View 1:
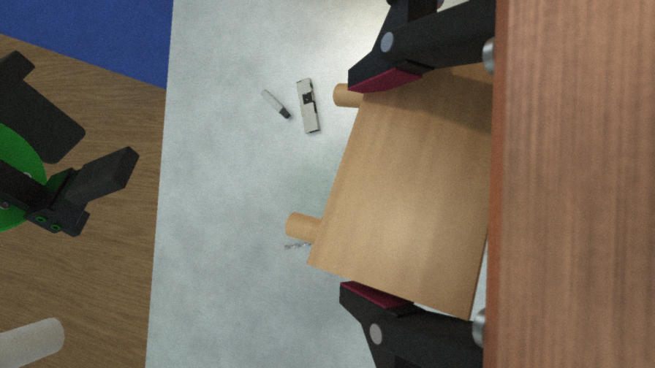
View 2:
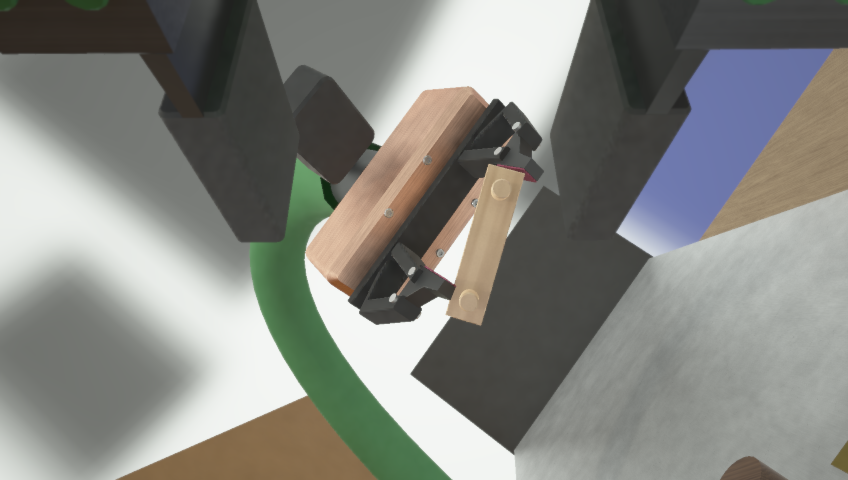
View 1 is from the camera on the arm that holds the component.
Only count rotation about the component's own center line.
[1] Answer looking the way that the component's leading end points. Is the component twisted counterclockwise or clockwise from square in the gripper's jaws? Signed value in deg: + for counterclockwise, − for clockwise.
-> -19
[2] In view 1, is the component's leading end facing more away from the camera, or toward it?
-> Away
